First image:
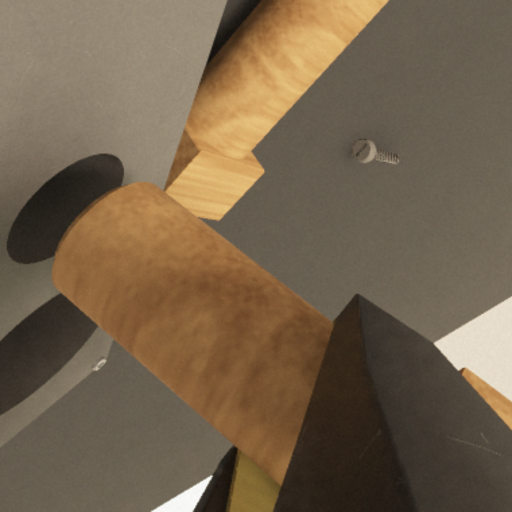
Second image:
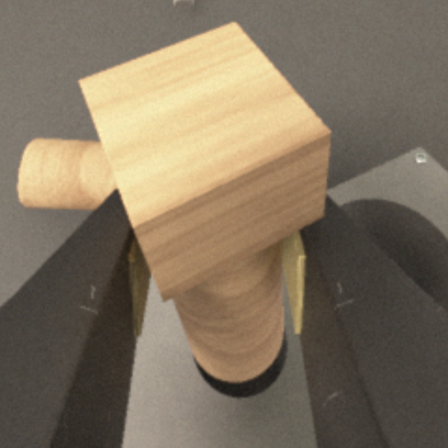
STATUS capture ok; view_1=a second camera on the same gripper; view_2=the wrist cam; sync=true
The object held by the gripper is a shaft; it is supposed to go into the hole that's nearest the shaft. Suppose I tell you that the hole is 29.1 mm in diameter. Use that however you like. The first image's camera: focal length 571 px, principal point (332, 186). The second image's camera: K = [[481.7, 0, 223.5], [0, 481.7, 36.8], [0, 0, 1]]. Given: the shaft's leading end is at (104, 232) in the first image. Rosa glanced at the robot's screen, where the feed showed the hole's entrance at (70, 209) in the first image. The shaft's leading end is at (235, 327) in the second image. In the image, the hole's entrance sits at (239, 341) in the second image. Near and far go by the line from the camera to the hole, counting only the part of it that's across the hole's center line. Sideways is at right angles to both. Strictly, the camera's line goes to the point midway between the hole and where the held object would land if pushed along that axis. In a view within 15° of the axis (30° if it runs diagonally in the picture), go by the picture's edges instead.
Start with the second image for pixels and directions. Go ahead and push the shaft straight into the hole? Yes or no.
No. Tilt the shaft's rear end 3 degrees right and 4 degrees to the far side, pivoting on its tip. Move the shaft 1 mm right. Then push it straight in.
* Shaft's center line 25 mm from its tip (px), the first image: (193, 305)
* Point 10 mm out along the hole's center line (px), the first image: (104, 238)
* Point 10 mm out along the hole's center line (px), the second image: (239, 326)
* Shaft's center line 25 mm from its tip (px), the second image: (229, 291)
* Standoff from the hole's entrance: 9 mm
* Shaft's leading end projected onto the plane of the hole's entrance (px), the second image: (236, 340)
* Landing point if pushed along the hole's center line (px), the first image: (73, 205)
